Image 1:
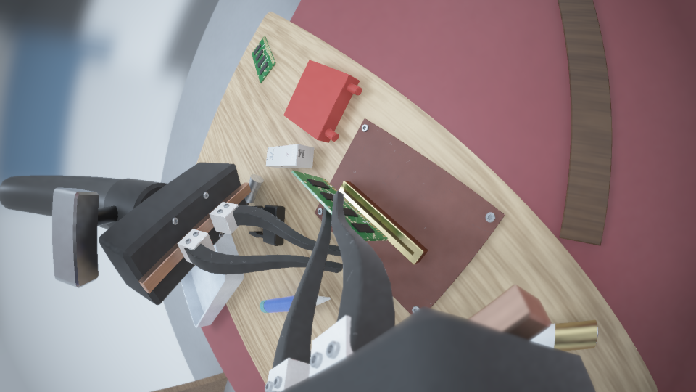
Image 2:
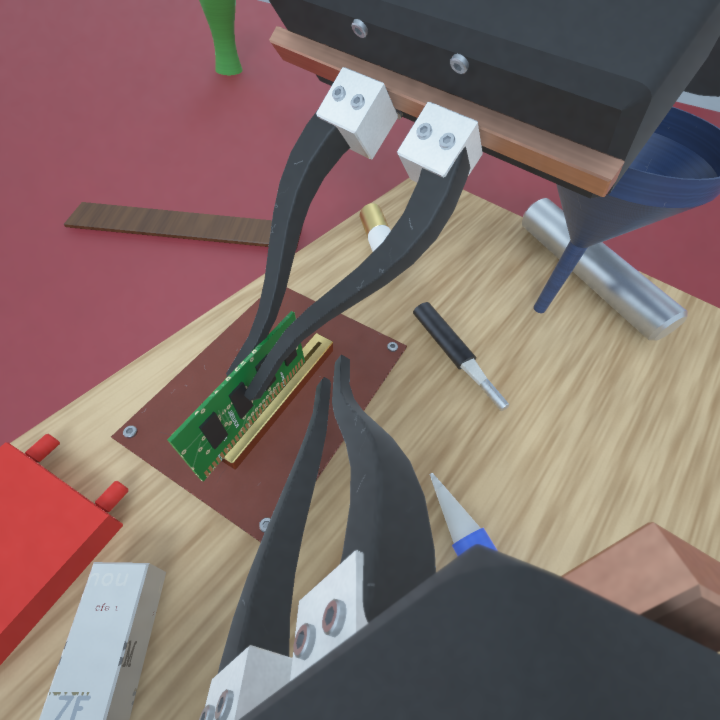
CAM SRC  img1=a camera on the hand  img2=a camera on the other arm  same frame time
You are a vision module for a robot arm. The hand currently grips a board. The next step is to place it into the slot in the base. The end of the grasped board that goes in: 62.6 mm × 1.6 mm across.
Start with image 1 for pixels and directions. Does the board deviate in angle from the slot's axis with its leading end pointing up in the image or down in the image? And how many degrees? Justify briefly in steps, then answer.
Leading end at [353, 206]
30 mm back along its center line: [320, 201]
If it were straight, that would be at [318, 206]
The difference has a component of 4.8 px up in the image
At about 1.87 px/mm, that's 4.8 / 1.87 = 2.6 mm
Its tail end leans asin(2.6 / 30) = 5° that way, so its leading end points down in the image
Answer: 5° down
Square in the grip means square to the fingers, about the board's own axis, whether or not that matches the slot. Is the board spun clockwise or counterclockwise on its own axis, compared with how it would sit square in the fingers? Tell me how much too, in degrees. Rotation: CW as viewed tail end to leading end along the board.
10° counterclockwise
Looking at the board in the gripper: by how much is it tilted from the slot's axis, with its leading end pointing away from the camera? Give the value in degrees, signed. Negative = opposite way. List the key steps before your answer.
Leading end at [353, 206]
30 mm back along its center line: [320, 201]
If it were straight, that would be at [318, 206]
The difference has a component of 2.3 px toward the camera
At about 1.31 px/mm, that's 2.3 / 1.31 = 1.8 mm
Its tail end leans asin(1.8 / 30) = 3° that way, so its leading end points away from the camera
Answer: 3
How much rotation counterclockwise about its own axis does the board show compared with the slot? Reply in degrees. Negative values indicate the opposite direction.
0
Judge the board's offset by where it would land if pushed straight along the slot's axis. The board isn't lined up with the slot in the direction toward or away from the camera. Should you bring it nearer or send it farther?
Nearer
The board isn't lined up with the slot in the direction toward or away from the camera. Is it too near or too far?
Too far
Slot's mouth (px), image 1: [375, 219]
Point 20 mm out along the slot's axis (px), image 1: [355, 220]
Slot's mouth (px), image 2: [278, 390]
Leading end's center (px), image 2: [257, 415]
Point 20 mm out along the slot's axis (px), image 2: [274, 362]
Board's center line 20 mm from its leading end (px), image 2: [245, 385]
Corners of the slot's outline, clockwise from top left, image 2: [317, 342], [321, 344], [232, 448], [227, 445]
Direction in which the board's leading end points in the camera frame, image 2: [0.04, 0.62, 0.78]
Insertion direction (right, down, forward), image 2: [-0.06, 0.58, 0.81]
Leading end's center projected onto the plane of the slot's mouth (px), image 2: [259, 420]
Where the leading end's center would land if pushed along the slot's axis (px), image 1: [357, 206]
